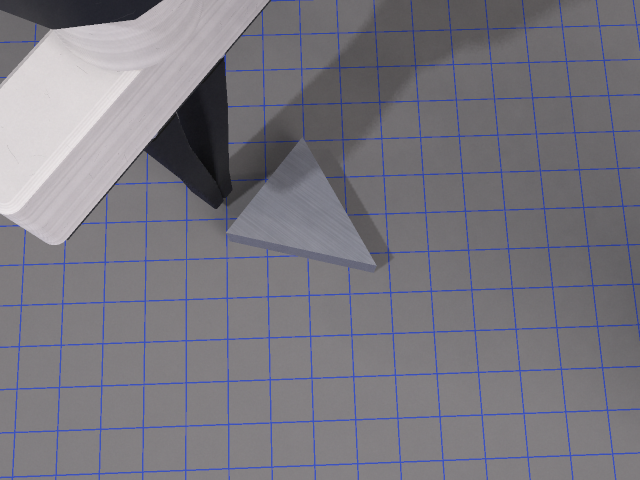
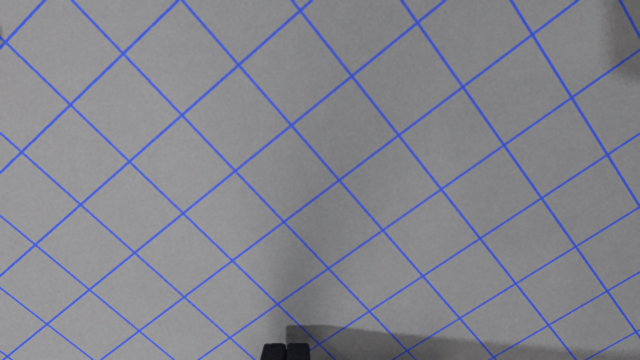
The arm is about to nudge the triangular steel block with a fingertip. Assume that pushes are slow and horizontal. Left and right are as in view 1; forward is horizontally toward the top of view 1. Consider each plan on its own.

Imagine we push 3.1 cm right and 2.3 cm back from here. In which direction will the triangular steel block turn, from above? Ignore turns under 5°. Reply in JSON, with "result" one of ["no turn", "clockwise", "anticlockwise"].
{"result": "anticlockwise"}

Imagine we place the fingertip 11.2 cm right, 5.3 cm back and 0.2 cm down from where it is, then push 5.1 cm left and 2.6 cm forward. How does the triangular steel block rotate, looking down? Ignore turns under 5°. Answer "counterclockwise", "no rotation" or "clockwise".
clockwise

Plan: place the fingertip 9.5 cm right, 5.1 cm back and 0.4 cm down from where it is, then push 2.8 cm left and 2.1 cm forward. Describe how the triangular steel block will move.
It slides along with almost no turn.

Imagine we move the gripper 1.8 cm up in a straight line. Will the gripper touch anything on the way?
No

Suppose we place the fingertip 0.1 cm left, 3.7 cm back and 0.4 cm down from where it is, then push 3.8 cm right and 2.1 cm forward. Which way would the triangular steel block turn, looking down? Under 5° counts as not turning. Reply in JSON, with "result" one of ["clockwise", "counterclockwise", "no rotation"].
{"result": "clockwise"}

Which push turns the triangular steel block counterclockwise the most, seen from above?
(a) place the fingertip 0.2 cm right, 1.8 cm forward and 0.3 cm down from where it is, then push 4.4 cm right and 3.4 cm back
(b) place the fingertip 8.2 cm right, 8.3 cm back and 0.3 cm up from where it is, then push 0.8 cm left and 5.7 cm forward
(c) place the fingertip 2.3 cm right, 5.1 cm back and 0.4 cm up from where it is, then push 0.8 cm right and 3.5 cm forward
(b)

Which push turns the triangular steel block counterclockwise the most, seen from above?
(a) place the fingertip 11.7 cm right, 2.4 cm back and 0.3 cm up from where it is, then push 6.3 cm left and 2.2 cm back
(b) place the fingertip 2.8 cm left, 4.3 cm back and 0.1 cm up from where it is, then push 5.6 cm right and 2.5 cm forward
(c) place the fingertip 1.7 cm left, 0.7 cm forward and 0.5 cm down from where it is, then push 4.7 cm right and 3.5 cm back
(c)

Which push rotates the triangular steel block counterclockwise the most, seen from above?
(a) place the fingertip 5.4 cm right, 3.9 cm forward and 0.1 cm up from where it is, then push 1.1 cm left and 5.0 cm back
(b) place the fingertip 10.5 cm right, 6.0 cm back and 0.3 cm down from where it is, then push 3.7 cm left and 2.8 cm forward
(a)
